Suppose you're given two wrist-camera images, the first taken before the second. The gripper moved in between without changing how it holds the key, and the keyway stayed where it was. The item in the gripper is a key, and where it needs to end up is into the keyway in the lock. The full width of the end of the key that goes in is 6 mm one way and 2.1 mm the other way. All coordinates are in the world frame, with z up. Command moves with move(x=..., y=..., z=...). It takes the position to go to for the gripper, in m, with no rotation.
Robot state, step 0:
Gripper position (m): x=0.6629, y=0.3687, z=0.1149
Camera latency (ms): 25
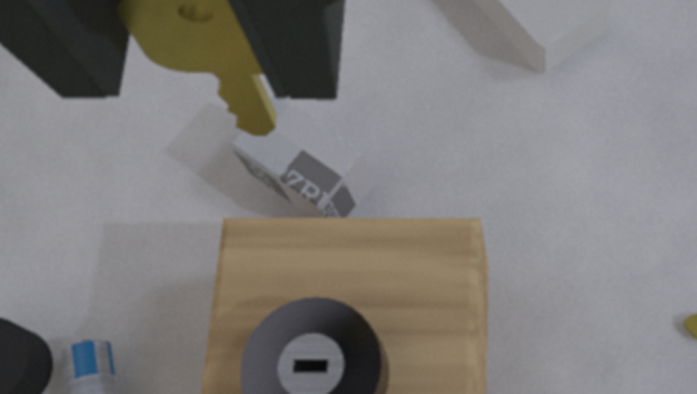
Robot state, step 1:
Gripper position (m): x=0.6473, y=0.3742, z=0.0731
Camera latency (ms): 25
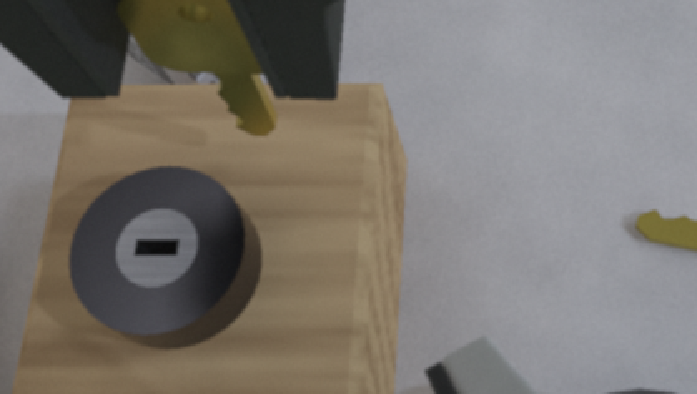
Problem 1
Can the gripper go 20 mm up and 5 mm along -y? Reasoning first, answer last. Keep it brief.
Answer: Now at x=0.6473, y=0.3742, z=0.0731
Move by x=0.0000, y=-0.0050, z=0.0200
x: 0.6473 + 0.0000 = 0.6473
y: 0.3742 - 0.0050 = 0.3692
z: 0.0731 + 0.0200 = 0.0931
Final answer: move(x=0.6473, y=0.3692, z=0.0931)

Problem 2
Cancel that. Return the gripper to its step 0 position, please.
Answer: move(x=0.6629, y=0.3687, z=0.1149)

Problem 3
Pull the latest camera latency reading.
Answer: 25 ms
